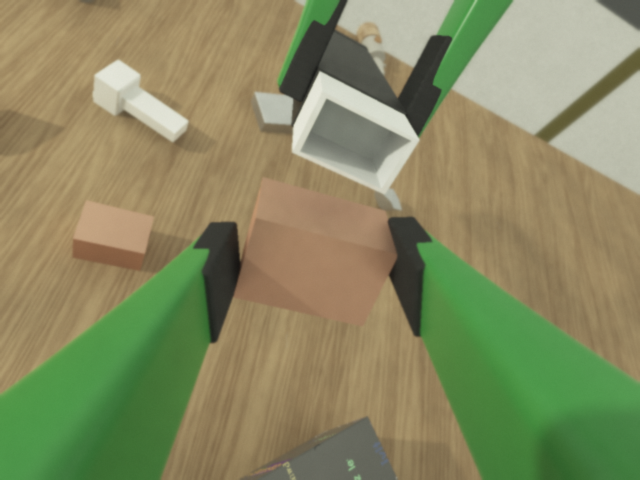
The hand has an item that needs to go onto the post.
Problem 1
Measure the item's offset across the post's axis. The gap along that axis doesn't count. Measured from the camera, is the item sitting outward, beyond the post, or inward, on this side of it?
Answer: Outward

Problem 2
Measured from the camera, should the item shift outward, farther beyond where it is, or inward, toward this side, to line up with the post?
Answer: Inward

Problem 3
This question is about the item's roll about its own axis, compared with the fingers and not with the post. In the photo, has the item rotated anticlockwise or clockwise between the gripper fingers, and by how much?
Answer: It has rotated 19° clockwise between the fingers.

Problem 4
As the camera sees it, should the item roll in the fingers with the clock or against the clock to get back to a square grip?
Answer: against the clock

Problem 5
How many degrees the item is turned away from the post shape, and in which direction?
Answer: 9° counterclockwise

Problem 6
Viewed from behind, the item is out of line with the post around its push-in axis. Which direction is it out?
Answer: Counterclockwise

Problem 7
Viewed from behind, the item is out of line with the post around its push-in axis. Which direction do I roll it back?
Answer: Clockwise

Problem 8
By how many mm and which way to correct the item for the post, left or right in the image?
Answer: 13.4 mm right

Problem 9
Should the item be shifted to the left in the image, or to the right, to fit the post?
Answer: It should be shifted to the right.
